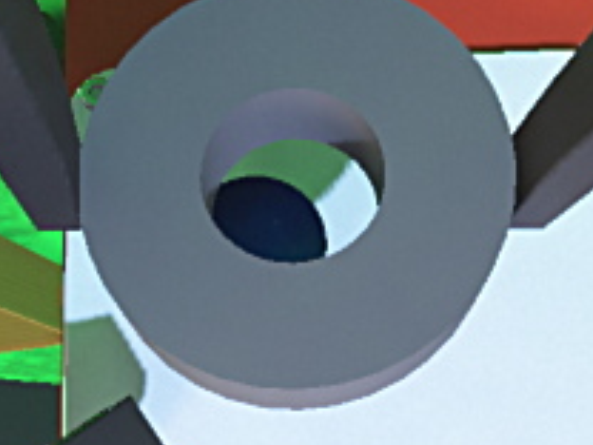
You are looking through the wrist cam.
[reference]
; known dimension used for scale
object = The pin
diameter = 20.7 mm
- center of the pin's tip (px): (254, 244)
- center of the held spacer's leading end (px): (294, 216)
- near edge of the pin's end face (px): (253, 315)
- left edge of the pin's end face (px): (181, 245)
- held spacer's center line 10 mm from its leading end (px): (292, 188)
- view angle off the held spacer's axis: 20 deg
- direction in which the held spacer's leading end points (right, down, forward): [0.10, 0.18, 0.98]
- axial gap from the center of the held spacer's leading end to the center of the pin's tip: 11.5 mm
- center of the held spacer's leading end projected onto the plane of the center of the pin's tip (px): (292, 244)
